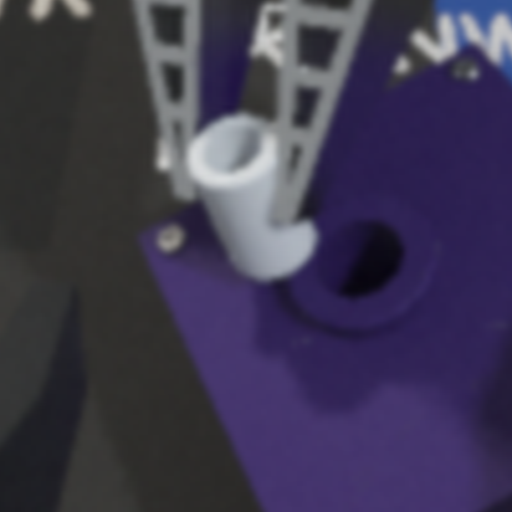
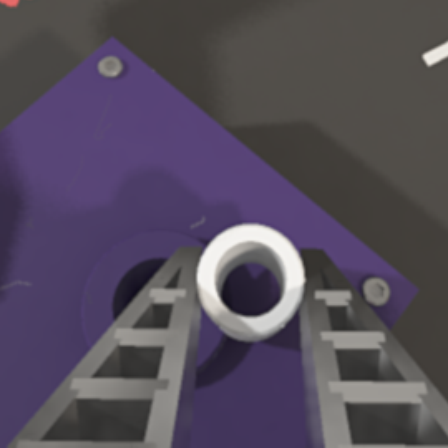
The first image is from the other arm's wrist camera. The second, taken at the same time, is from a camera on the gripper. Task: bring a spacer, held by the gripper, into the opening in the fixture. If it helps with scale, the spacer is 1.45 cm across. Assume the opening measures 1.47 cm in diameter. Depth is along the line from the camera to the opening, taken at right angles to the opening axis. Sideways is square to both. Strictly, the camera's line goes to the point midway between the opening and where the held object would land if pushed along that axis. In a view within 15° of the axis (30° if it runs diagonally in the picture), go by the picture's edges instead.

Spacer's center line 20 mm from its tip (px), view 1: x=238, y=163
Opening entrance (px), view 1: x=359, y=258
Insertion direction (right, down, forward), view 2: [-0.04, 0.52, 0.86]
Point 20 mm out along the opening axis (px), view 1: x=322, y=189
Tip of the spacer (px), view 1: x=272, y=242
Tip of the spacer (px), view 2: x=250, y=293
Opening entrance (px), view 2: x=157, y=302
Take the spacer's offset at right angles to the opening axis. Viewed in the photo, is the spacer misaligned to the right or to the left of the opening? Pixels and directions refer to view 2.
Right
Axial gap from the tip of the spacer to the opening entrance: 1.1 mm
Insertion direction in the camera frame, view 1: [0.32, 0.50, 0.80]
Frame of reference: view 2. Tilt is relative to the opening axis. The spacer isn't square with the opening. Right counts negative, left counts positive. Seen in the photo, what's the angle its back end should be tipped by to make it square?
-2°
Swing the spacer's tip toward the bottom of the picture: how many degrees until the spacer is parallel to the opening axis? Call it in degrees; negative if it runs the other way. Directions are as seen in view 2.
7
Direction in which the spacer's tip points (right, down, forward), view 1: [0.25, 0.60, 0.76]
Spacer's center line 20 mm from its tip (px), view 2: x=250, y=281
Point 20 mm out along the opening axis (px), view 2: x=145, y=273
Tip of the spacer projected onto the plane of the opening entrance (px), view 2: x=250, y=295
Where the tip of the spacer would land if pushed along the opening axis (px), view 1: x=274, y=246
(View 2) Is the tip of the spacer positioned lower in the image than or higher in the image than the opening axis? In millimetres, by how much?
Higher, 1.3 mm
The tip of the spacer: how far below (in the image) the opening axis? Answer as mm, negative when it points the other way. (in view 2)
-1.3
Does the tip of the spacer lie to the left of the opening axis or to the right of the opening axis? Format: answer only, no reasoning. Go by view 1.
Left
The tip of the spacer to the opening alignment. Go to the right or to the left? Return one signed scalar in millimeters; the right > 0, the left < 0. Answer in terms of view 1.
11.0
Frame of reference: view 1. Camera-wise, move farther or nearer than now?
Nearer
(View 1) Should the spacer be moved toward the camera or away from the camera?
toward the camera
